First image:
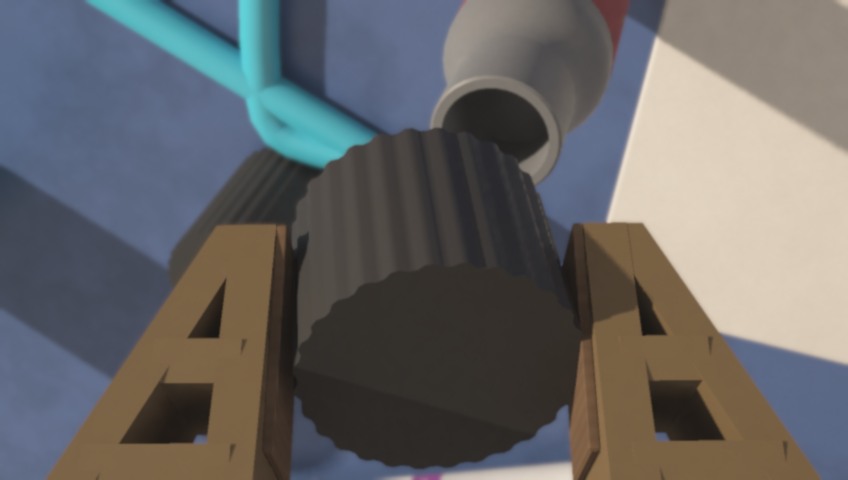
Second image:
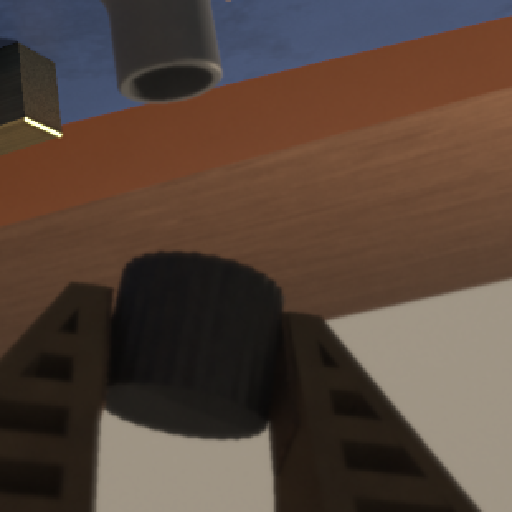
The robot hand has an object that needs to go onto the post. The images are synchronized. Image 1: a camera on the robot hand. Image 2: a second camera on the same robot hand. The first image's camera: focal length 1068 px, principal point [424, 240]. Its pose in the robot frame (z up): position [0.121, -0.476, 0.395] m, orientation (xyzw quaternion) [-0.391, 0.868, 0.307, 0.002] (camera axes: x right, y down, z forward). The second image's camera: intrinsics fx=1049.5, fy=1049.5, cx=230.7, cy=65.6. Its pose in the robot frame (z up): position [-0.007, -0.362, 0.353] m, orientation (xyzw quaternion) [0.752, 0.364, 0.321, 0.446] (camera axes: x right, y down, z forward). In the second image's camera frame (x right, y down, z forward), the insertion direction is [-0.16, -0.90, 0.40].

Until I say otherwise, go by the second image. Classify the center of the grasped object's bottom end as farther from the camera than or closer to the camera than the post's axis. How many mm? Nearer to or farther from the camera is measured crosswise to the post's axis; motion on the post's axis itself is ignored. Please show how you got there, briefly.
The second image: leading end at [203, 286], post at [170, 83]
The first image: leading end at [418, 233], post at [494, 138]
Let g be the gap along the axis, d the offset away from the second image's camera, and s the offset to the right in the second image
s ≈ 0.3 mm
In the second image it looks 25.2 mm out along the axis: 0.92 g + 0.39 d = 25.2
In the first image it looks 9.3 mm out along the axis: 0.49 g - 0.74 d + 0.46 s = 9.3
Solving: g = 25.5 mm, d = 4.5 mm
So: 4.5 mm farther
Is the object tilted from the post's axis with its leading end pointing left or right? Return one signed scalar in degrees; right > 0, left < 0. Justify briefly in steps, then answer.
Leading end at [203, 286]
10 mm back along its center line: [188, 366]
If it were straight, that would be at [215, 369]
The difference has a component of 25.8 px left
At about 8.49 px/mm, that's 25.8 / 8.49 = 3.0 mm
Its tail end leans asin(3.0 / 10) = 17° that way, so its leading end points right
So: 17
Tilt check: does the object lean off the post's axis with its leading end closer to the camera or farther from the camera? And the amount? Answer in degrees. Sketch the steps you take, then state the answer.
If it were straight, the object would be seen about 78° from end-on
It's seen about 68° from end-on
Its tail end leans 78 - 68 = 10° closer to the camera, so its leading end points farther from the camera
So: 10 degrees farther
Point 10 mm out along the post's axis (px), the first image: [474, 187]
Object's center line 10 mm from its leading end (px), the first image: [432, 319]
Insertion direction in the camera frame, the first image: [0.24, -0.53, 0.81]
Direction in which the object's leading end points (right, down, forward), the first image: [-0.10, -0.63, 0.77]
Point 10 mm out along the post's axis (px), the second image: [181, 156]
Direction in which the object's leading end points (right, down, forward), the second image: [0.15, -0.82, 0.55]
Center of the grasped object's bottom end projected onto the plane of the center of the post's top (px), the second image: [174, 96]
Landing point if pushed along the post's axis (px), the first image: [482, 98]
